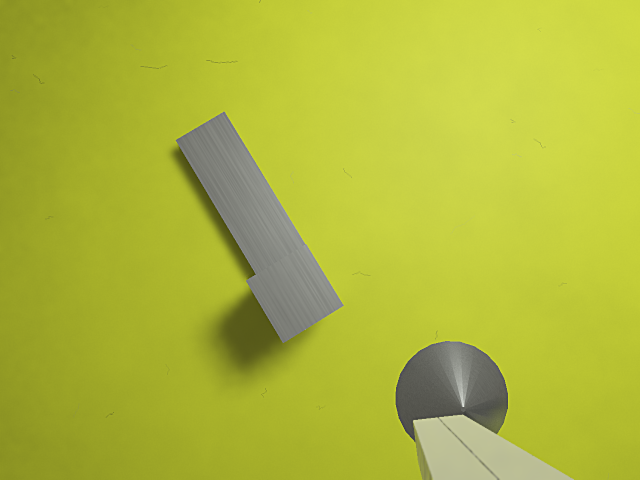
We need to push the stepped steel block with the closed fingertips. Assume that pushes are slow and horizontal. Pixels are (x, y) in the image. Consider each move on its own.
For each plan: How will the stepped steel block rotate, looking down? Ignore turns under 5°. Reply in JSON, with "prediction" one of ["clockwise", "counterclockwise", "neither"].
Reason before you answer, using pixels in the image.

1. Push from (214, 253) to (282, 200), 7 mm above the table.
Center of mass: (276, 254)
Looking along the push, its line passes 27 mm left of the center of mass.
Pushing on the left turns it clockwise.
Answer: {"prediction": "clockwise"}

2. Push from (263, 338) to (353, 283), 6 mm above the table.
Center of mass: (276, 254)
Looking along the push, its line passes 42 mm right of the center of mass.
Pushing on the right turns it counterclockwise.
Answer: {"prediction": "counterclockwise"}

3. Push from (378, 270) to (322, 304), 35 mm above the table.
Center of mass: (276, 254)
Looking along the push, its line passes 41 mm left of the center of mass.
Pushing on the left turns it clockwise.
Answer: {"prediction": "clockwise"}

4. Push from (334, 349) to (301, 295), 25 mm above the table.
Center of mass: (276, 254)
The line of the push goes through the center of mass.
That leaves almost no lever to turn it.
Answer: {"prediction": "neither"}

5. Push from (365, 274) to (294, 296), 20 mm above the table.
Center of mass: (276, 254)
Looking along the push, its line passes 28 mm left of the center of mass.
Pushing on the left turns it clockwise.
Answer: {"prediction": "clockwise"}

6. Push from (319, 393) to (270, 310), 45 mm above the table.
Center of mass: (276, 254)
Looking along the push, its line passes 19 mm left of the center of mass.
Pushing on the left turns it clockwise.
Answer: {"prediction": "clockwise"}
